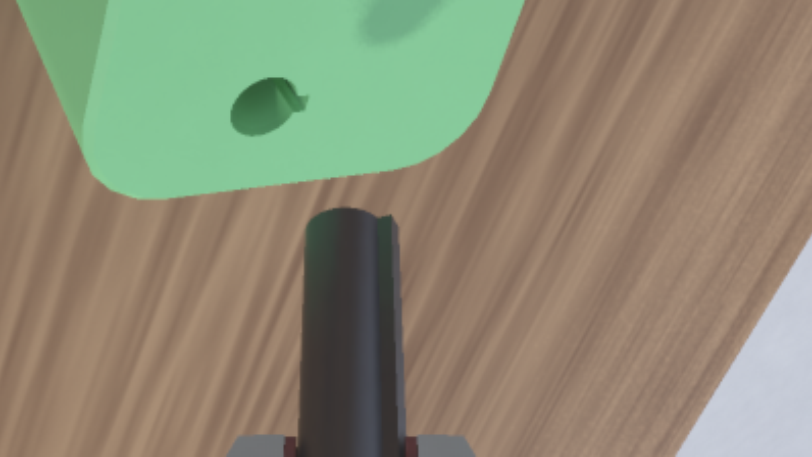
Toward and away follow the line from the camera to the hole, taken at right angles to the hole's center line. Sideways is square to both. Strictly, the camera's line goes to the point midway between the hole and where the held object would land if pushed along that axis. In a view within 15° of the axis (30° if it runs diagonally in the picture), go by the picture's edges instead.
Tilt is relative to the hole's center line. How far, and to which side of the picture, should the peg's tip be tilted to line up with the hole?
26° to the left
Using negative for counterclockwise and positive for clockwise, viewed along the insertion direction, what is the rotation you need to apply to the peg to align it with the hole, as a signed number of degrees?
+39°
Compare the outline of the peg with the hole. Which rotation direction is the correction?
Clockwise
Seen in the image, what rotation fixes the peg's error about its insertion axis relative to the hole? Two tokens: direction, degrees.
clockwise 39
